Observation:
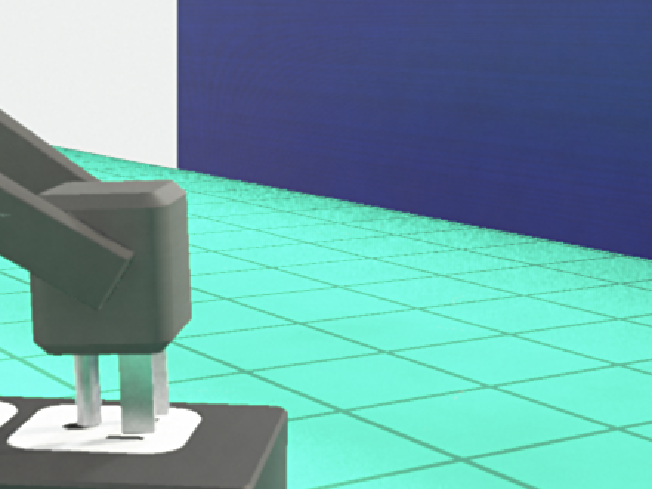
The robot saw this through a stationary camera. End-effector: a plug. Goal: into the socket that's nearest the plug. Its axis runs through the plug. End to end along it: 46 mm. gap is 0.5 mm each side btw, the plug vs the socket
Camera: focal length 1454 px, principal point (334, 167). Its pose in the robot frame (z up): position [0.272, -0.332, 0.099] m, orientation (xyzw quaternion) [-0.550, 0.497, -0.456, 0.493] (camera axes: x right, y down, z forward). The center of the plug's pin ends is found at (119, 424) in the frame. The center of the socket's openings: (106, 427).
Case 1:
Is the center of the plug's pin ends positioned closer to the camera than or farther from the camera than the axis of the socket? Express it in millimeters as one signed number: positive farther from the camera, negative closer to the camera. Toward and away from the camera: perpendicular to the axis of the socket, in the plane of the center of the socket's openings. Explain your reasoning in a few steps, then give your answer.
Tip at (119, 424), socket at (106, 427)
Gap along the axis ≈ 0.5 mm
Pushed straight in, it lands at (119, 427)
Its miss has a component of 0.6 px closer to the camera
Scale that way ≈ 1.44 px/mm
Offset = 0.6 / 1.44 = 0.4 mm
So: -0.4

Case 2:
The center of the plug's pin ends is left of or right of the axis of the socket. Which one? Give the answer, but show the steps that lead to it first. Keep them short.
Tip at (119, 424), socket at (106, 427)
Gap along the axis ≈ 0.5 mm
Pushed straight in, it lands at (119, 427)
Its miss has a component of 12.8 px right
Scale that way ≈ 5.28 px/mm
Offset = 12.8 / 5.28 = 2.4 mm
So: right

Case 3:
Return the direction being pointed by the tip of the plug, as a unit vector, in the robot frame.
[0.00, -0.05, -1.00]

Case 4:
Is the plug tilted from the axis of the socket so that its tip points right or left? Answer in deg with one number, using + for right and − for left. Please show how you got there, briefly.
Tip at (119, 424)
30 mm back along its center line: (112, 270)
If it were straight, that would be at (119, 270)
The difference has a component of 7.0 px left
At about 5.34 px/mm, that's 7.0 / 5.34 = 1.3 mm
Its tail end leans asin(1.3 / 30) = 2° that way, so its tip points right
So: 2

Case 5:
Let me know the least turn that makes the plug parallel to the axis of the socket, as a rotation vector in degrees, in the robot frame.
[3, 0, 0]

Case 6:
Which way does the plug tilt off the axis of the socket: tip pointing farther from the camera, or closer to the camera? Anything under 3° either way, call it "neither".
neither

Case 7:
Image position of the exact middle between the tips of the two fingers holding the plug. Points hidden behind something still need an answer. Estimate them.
(137, 265)

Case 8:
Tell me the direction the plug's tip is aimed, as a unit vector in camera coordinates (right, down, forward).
[0.03, 0.99, 0.10]

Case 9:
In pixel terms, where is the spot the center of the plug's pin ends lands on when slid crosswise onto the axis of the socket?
(106, 424)

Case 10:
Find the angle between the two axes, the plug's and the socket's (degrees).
3
